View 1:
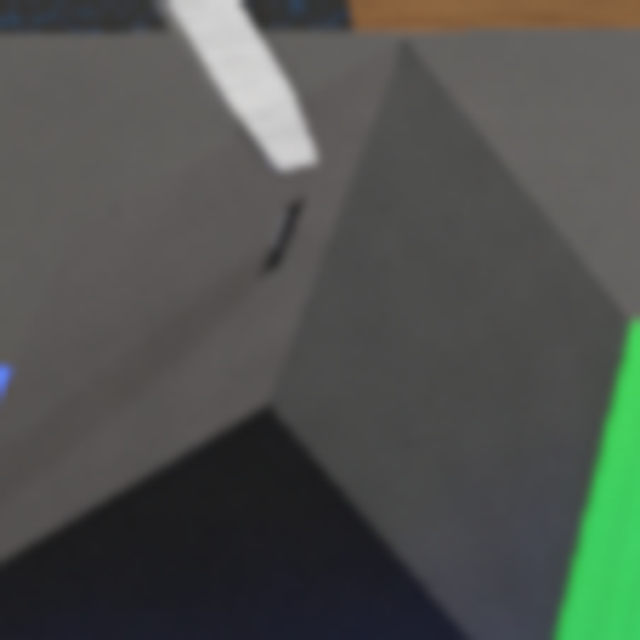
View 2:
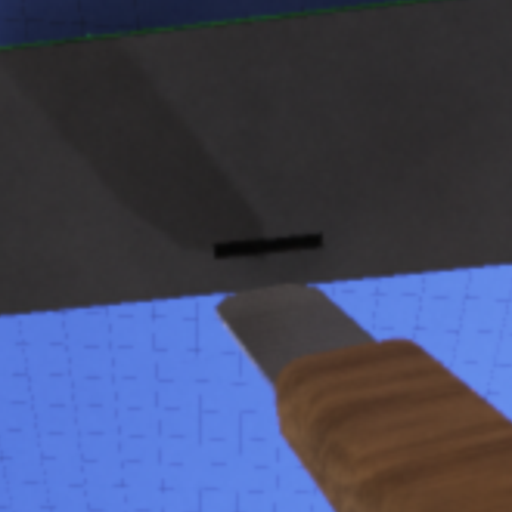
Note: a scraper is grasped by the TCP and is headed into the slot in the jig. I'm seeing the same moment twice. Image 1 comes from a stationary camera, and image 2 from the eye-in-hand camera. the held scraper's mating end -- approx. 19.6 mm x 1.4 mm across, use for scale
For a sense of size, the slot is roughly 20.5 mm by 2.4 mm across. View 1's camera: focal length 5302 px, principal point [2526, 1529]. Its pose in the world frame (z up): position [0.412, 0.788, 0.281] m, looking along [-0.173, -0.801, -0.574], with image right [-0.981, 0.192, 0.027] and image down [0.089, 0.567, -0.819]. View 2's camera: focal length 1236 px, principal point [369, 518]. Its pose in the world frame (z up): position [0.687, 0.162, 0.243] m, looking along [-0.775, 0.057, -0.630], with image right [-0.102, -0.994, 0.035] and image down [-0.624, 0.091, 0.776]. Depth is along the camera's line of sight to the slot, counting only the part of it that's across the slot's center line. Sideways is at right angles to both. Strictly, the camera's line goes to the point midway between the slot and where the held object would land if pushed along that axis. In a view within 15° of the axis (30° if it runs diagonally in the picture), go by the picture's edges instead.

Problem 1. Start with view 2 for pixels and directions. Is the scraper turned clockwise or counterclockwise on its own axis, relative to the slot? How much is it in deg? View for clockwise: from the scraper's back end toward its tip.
1 degree counterclockwise
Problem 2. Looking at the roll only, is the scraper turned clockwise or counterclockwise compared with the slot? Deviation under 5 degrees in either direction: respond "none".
none
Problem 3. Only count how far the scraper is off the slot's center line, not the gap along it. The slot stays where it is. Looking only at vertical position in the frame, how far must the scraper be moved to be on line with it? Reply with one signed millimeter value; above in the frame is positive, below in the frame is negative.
+7.4 mm
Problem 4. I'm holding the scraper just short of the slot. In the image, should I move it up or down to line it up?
up
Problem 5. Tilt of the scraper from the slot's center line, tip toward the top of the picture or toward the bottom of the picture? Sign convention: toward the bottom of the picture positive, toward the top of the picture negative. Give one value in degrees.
-1
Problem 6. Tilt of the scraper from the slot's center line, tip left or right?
Left
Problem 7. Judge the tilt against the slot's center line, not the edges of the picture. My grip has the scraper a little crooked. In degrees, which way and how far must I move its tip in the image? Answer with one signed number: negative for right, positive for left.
-18°
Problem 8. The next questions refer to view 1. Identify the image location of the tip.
[296, 166]
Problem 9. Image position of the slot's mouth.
[281, 236]
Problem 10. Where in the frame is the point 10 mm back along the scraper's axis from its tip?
[244, 81]
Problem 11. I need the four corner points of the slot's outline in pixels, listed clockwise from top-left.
[286, 207], [304, 197], [277, 266], [259, 276]
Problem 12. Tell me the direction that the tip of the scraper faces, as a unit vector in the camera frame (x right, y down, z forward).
[0.43, 0.85, 0.32]
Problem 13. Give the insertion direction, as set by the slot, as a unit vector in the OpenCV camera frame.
[0.44, 0.68, 0.59]
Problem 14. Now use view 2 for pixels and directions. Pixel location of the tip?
[257, 291]
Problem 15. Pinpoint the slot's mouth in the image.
[267, 245]
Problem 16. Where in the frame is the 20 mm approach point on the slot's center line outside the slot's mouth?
[256, 267]
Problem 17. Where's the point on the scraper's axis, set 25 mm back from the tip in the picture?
[289, 325]
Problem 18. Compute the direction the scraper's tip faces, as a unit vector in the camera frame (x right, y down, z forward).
[-0.29, -0.39, 0.87]
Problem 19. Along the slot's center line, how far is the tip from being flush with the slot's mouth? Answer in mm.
5.9 mm
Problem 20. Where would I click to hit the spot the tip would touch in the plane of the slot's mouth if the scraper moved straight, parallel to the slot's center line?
[261, 284]
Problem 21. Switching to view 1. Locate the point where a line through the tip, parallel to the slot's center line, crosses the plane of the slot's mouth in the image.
[333, 211]
